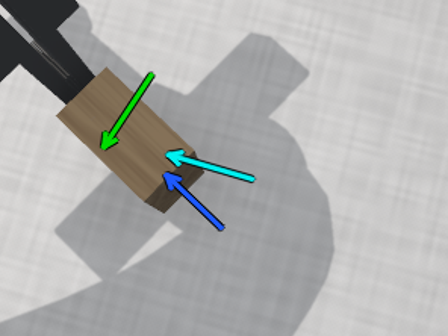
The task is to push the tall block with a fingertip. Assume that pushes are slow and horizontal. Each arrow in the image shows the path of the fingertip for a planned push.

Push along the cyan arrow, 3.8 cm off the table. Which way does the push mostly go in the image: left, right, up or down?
left

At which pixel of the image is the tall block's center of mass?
(138, 147)

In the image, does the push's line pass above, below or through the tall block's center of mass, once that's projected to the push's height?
Through it

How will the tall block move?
It slides along with almost no turn.
